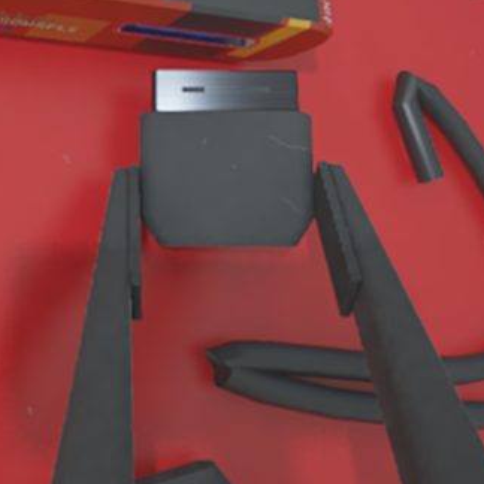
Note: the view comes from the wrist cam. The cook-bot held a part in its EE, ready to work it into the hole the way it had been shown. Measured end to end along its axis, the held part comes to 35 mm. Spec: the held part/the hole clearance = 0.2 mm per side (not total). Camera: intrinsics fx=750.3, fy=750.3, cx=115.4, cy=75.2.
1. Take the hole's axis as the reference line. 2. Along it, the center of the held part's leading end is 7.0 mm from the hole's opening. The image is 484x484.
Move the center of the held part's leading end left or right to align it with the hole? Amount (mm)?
Left, 6.9 mm
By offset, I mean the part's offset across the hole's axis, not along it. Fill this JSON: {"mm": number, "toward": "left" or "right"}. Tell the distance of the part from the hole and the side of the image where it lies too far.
{"mm": 6.9, "toward": "right"}
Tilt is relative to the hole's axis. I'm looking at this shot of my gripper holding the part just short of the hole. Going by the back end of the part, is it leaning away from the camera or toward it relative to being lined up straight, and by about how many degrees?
Away from the camera, 4.1°
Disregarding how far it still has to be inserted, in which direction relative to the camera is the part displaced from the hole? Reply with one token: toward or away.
away
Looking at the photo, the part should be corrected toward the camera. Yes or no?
Yes
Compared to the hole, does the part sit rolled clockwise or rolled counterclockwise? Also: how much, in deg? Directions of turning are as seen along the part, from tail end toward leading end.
Counterclockwise, 26.0°
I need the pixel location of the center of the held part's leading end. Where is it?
(223, 72)
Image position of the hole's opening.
(188, 36)
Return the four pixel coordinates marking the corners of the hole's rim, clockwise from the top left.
(116, 31), (127, 23), (258, 40), (243, 47)
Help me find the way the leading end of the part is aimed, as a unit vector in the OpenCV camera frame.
[0.01, -0.98, 0.18]
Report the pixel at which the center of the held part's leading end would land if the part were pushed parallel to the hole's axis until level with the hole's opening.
(222, 40)
